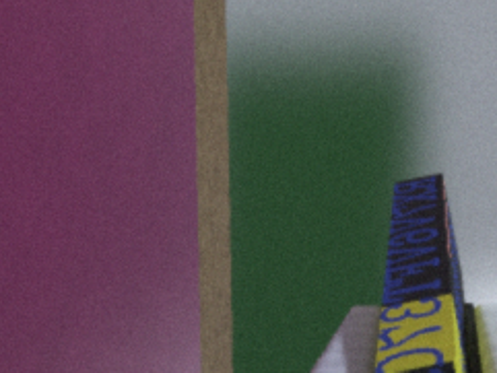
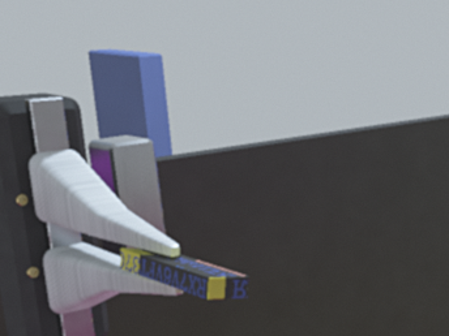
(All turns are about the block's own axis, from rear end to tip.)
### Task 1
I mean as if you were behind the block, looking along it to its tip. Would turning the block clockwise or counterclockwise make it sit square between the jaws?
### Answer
clockwise
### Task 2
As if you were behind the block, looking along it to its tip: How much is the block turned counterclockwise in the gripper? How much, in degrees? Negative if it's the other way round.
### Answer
10
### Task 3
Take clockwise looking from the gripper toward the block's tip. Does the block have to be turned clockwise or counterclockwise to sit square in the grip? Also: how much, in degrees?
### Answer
clockwise, 10°
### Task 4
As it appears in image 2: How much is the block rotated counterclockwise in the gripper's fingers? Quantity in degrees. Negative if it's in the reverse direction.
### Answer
-10
